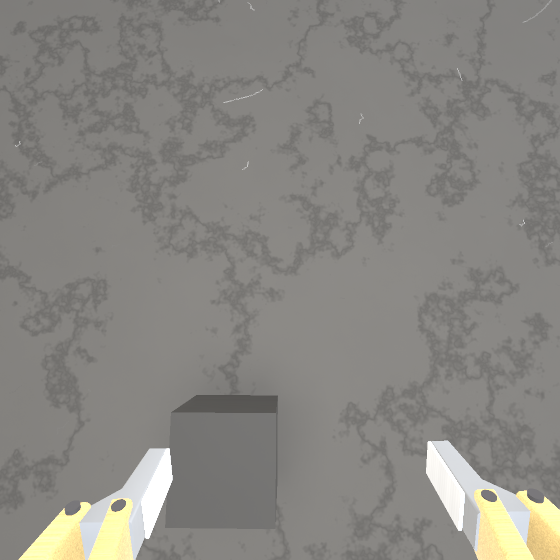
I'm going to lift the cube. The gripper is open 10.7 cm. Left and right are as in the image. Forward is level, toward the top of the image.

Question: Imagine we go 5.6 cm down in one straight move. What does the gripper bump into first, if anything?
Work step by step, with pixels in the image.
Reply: Path of the gripper's tip: (298, 460) to (294, 426)
Height above the table: 9.8 cm to 4.2 cm
After 4.0 cm, a finger hits the cube at (192, 449).
Answer: The cube
